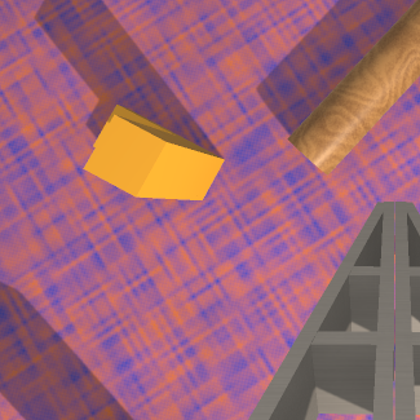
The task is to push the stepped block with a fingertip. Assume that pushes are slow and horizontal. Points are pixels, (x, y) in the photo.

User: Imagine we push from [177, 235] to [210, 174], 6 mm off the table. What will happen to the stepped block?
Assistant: It slides, and turns counterclockwise by about 30° (seen from above).
